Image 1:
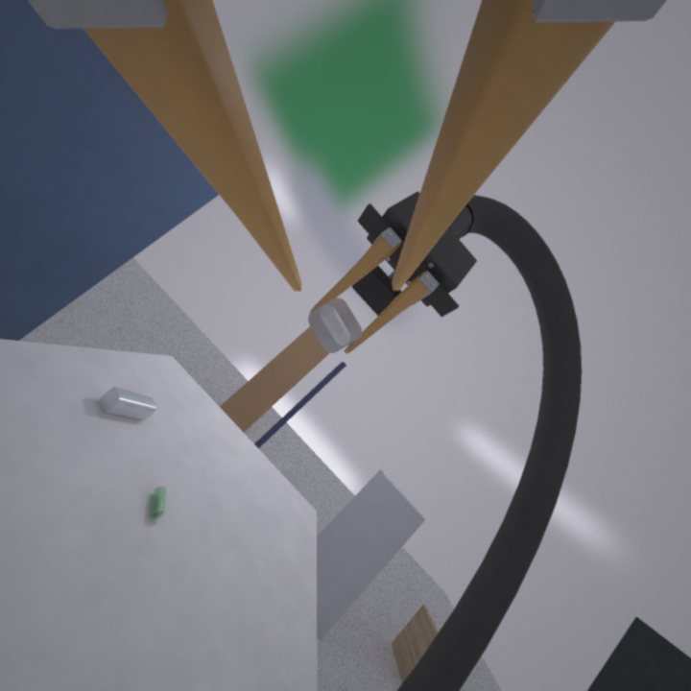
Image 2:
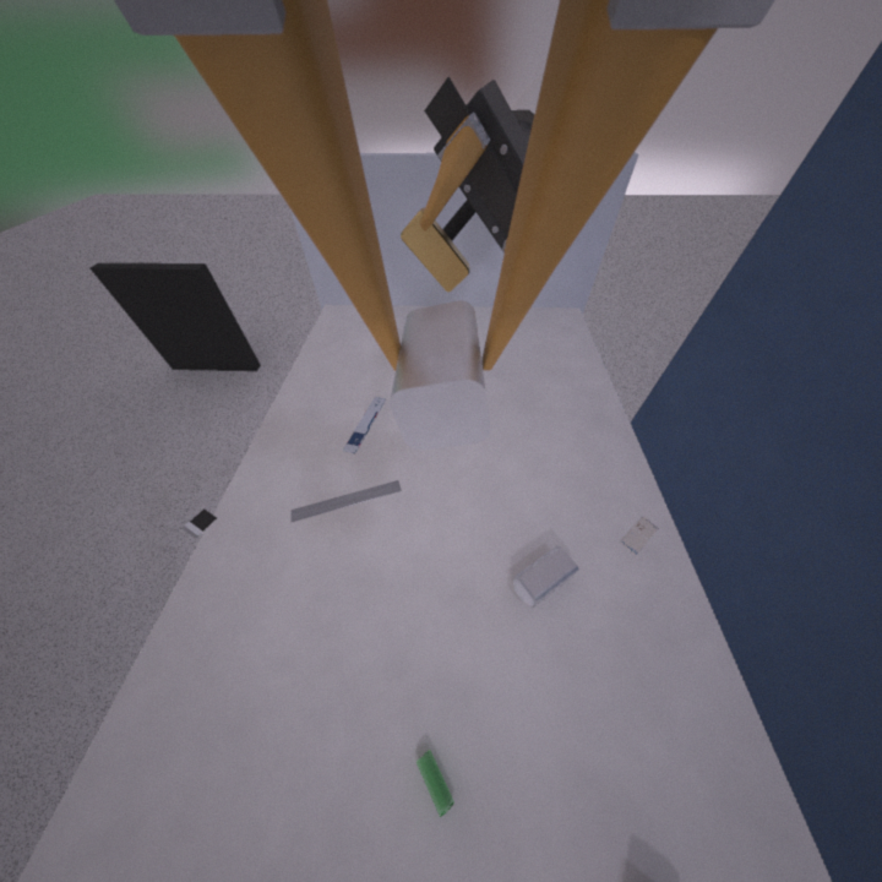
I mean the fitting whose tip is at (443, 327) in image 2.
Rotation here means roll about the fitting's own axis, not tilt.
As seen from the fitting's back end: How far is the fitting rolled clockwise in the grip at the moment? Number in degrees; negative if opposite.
-11
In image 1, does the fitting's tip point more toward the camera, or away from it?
Toward
